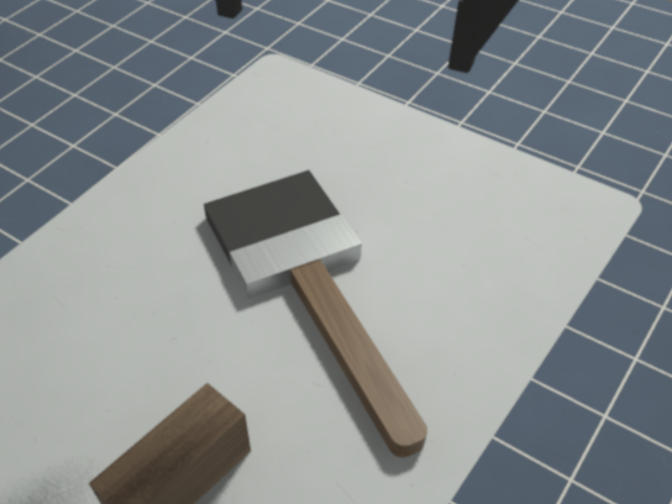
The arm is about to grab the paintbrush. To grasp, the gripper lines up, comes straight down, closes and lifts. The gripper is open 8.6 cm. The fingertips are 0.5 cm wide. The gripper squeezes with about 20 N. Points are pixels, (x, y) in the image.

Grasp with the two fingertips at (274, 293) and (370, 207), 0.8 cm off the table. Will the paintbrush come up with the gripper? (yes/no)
yes
